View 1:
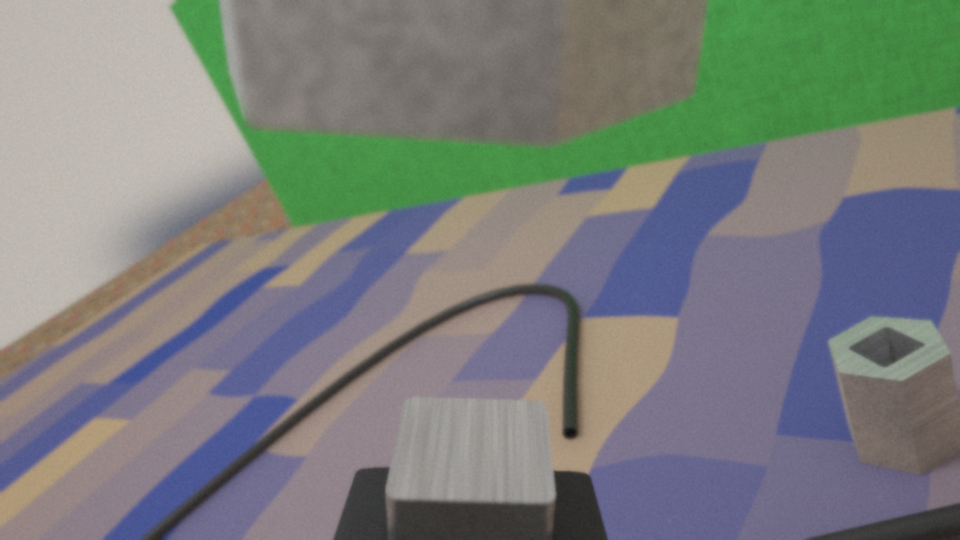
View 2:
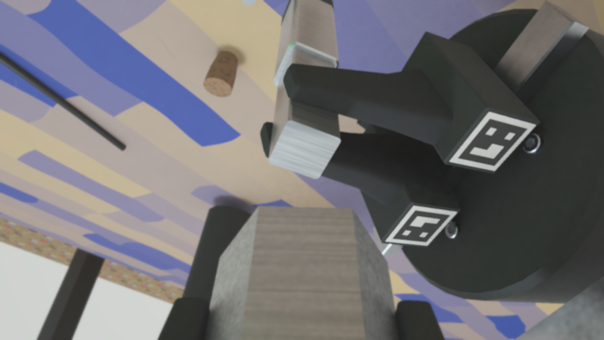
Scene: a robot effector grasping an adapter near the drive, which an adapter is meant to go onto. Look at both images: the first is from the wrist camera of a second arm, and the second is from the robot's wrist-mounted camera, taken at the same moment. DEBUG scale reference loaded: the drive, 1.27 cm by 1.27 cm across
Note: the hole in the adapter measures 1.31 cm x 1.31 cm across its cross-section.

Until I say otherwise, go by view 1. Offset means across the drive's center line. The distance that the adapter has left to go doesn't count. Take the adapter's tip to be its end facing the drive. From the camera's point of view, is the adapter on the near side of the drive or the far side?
The near side.
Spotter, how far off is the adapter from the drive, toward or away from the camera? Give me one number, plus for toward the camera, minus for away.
+1.1 mm
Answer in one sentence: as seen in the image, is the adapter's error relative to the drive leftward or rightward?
Its error is leftward.
